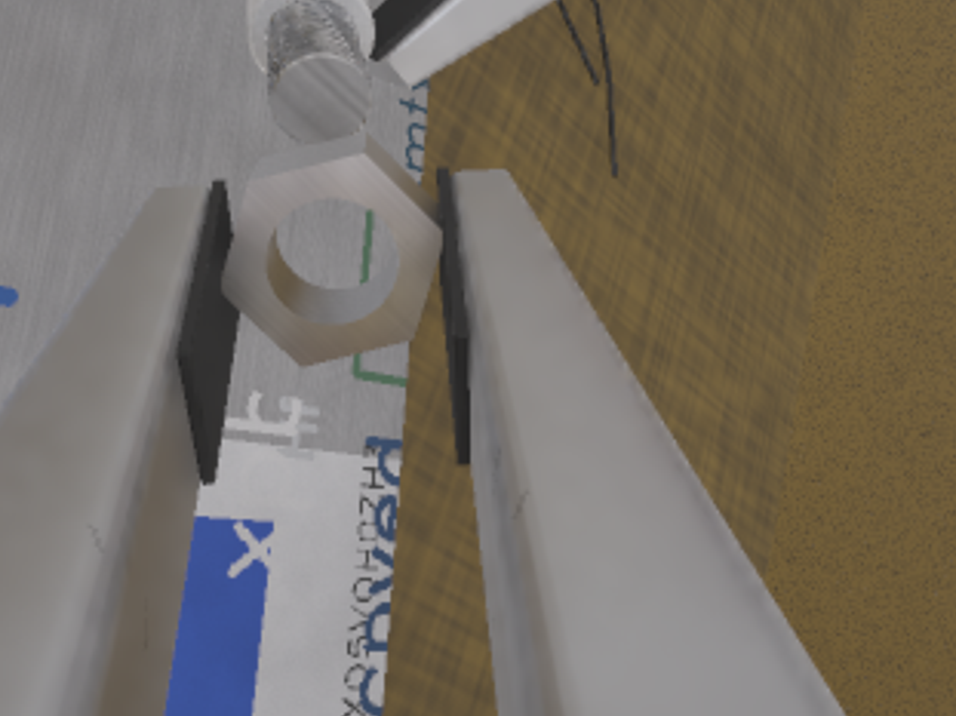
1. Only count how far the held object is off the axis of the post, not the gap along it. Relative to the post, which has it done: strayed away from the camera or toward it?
away

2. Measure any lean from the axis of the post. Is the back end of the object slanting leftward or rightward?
It slants leftward.

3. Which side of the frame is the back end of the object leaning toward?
Left

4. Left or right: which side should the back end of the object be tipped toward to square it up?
Right

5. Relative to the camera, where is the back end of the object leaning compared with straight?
Toward the camera

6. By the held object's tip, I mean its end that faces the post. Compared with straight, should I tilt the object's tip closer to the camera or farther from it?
Closer to the camera.

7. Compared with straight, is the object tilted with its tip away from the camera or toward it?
It's tilted with its tip away from the camera.
